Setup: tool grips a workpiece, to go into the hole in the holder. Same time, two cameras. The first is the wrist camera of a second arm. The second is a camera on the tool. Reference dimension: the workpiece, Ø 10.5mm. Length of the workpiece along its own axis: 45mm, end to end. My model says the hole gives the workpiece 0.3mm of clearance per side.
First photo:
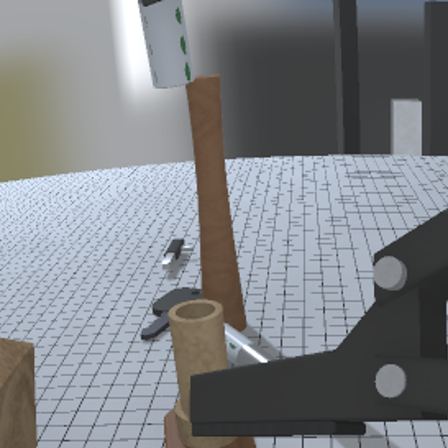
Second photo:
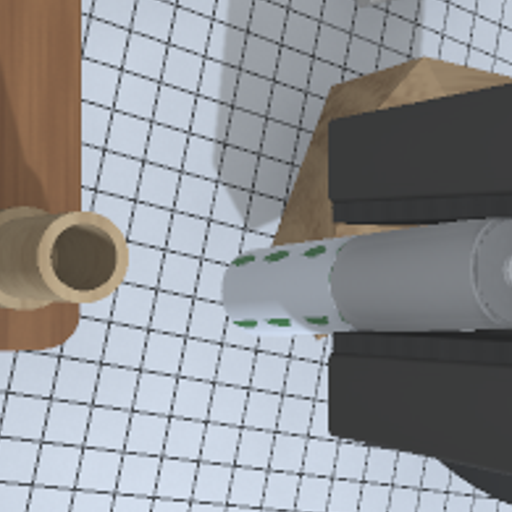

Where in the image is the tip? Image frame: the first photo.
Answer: (174, 84)
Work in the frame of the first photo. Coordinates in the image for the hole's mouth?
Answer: (195, 310)
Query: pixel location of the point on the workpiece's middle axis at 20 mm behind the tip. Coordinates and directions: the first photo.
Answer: (161, 9)
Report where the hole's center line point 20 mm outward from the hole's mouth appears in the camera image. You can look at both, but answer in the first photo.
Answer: (187, 242)
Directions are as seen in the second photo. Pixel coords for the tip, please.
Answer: (257, 292)
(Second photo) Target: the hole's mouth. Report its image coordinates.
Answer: (84, 257)
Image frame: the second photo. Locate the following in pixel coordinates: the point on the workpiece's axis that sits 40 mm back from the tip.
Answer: (485, 273)
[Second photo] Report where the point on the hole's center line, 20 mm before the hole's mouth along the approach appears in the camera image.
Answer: (131, 256)
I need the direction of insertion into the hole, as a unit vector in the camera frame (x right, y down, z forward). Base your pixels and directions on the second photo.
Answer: [-0.59, 0.00, 0.80]
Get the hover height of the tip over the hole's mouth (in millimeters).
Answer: 61.7 mm
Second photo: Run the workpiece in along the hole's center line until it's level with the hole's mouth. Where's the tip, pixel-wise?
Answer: (79, 285)
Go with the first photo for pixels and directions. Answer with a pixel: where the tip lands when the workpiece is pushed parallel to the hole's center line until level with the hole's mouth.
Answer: (197, 303)
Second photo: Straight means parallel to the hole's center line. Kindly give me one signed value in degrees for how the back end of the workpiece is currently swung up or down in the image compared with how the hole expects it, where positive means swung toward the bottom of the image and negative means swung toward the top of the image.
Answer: -4°
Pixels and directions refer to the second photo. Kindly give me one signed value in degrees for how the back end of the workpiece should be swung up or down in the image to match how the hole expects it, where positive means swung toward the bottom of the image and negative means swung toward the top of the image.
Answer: +4°
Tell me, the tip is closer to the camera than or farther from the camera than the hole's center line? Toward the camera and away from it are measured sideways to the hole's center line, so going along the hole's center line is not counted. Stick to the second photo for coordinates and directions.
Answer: Closer
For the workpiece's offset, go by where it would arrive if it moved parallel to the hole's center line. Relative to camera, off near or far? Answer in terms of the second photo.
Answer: Near
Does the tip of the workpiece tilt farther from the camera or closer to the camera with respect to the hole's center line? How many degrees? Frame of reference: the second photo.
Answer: Closer, 4°
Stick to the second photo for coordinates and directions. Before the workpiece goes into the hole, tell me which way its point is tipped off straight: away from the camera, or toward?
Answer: Toward
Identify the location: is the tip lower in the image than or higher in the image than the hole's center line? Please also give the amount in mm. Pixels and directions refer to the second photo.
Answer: Lower, 4.7 mm
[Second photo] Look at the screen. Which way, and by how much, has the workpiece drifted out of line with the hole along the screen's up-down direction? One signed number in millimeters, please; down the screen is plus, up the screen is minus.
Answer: +4.7 mm
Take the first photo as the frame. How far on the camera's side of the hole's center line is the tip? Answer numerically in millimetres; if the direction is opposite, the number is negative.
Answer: -4.7
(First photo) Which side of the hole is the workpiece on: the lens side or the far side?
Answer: the far side
